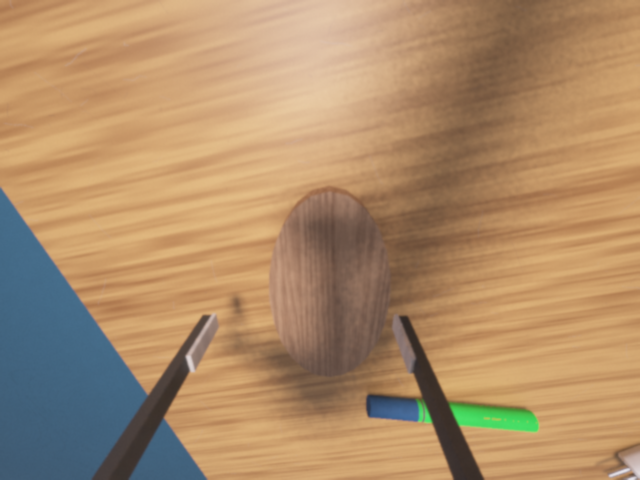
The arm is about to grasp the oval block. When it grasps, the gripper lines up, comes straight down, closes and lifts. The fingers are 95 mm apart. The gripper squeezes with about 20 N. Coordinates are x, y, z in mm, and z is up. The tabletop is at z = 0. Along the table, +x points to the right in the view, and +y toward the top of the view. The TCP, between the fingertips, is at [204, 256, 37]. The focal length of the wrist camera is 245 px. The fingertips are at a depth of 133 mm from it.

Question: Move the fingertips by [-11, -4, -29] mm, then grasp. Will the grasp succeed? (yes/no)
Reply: no

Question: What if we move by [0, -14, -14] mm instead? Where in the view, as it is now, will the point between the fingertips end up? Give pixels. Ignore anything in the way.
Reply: [307, 322]

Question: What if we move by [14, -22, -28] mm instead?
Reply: [329, 317]
